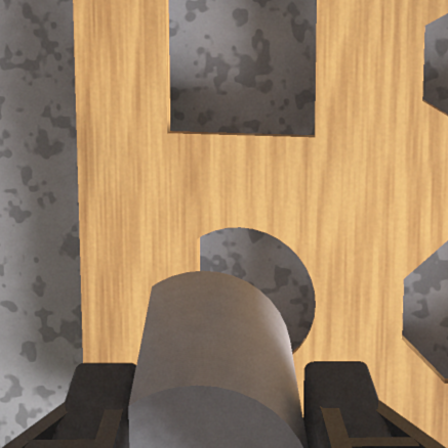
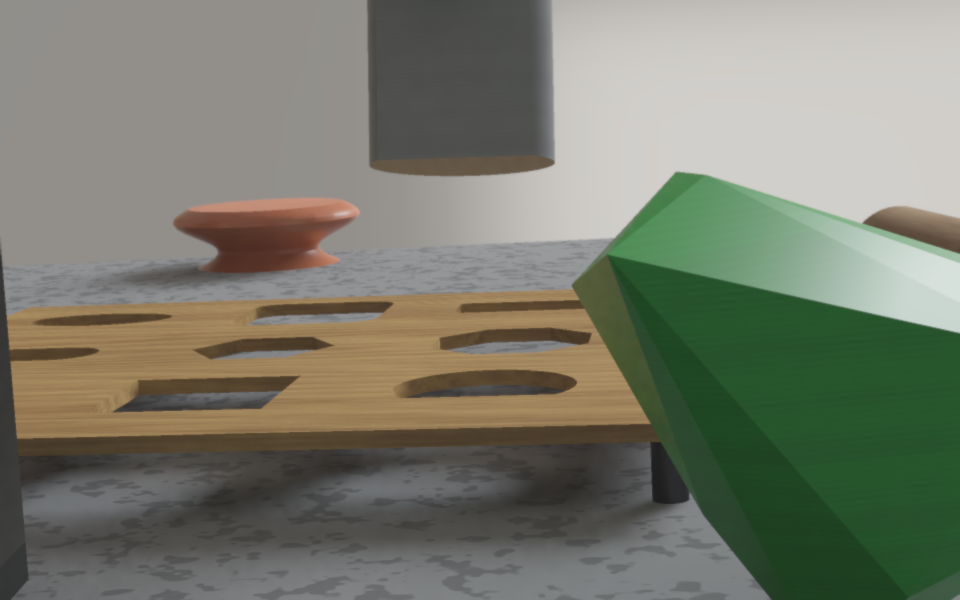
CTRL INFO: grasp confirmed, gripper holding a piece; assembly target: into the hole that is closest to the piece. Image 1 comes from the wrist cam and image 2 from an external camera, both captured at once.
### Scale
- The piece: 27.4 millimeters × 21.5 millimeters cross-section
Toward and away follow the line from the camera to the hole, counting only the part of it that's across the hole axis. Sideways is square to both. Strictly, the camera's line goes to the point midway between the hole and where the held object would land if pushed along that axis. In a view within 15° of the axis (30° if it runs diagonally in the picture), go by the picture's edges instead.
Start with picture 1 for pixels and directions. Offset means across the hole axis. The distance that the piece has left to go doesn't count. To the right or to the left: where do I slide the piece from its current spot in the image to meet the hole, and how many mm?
To the right, 0.8 mm

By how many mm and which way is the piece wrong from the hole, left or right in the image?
0.8 mm left

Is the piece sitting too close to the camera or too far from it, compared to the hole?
Too close

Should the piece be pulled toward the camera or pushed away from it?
pushed

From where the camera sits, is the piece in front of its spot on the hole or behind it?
in front

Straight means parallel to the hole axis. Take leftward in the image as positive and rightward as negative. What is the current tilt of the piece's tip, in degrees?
10°

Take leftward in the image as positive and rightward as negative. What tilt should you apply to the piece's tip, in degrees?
-10°
